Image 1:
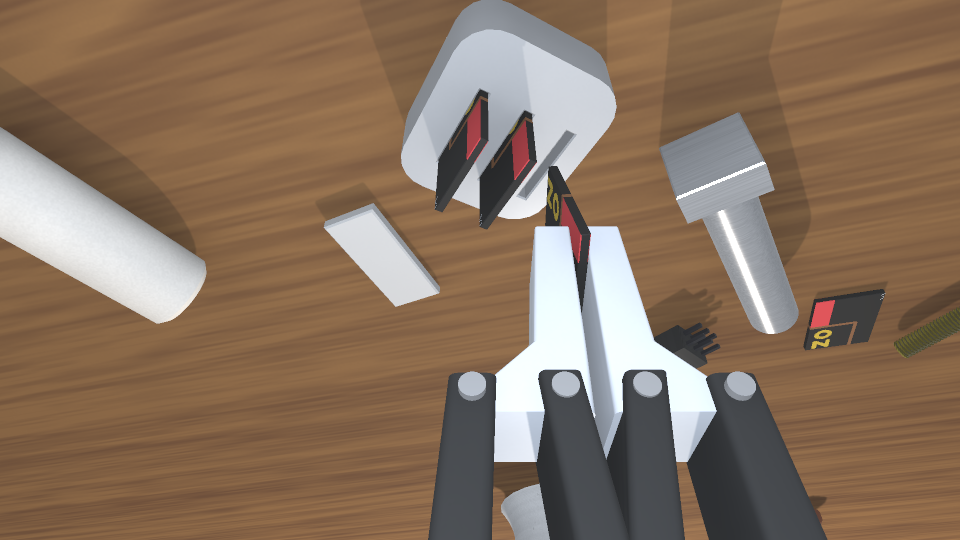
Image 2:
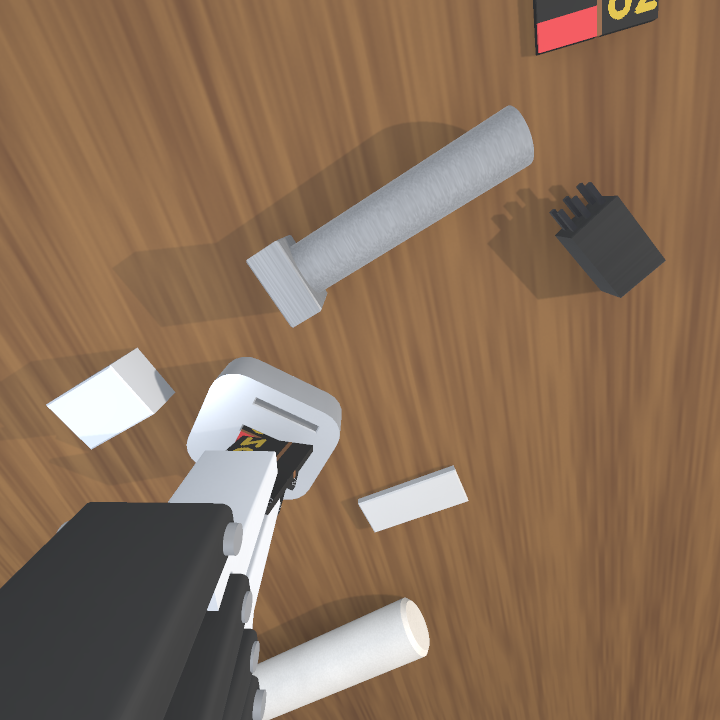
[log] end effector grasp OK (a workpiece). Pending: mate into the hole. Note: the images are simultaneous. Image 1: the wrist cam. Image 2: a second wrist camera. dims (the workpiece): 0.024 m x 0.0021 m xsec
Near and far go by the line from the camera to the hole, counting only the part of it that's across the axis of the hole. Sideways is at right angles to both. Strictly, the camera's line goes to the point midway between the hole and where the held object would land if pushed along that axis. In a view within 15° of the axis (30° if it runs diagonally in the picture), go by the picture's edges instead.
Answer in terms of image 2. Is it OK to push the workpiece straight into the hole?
No. Tilt the workpiece's back end 14° right, pivoting on its leading end. Roll it 28° clockwise, as seen from its back end. Then guide it straight in.
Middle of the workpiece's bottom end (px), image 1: (549, 210)
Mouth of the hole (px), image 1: (545, 166)
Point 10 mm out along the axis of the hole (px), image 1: (547, 190)
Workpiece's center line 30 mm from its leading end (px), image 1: (578, 278)
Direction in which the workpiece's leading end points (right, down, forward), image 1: [-0.10, -0.56, 0.82]
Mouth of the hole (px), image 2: (286, 415)
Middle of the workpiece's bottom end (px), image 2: (277, 442)
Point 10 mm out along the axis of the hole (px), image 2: (281, 430)
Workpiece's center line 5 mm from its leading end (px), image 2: (270, 450)
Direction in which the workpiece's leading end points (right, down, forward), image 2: [0.22, -0.29, 0.93]
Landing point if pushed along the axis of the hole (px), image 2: (287, 415)
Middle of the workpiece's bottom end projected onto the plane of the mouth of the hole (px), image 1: (544, 167)
